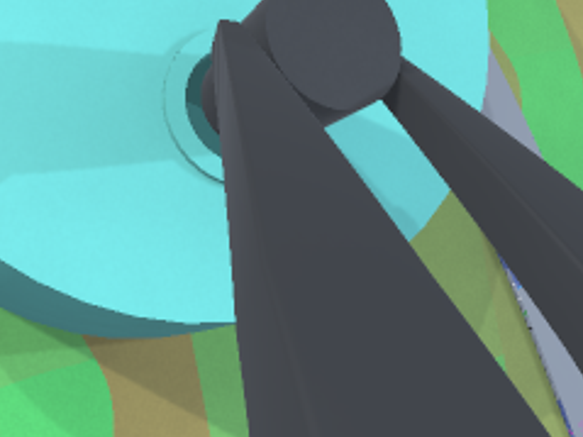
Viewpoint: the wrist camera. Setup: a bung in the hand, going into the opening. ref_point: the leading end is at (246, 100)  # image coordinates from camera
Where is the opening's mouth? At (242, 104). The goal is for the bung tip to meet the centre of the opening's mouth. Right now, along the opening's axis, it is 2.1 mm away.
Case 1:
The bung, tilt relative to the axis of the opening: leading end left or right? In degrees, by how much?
0.4° right
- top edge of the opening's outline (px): (237, 46)
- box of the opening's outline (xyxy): [185, 46, 297, 164]
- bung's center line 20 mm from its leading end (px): (302, 59)
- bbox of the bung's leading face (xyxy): [200, 53, 291, 149]
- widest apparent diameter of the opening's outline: 123 px
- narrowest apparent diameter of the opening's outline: 106 px
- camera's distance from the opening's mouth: 16.4 cm
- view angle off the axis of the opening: 29.1°
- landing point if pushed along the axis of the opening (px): (241, 104)
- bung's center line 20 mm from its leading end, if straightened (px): (303, 59)
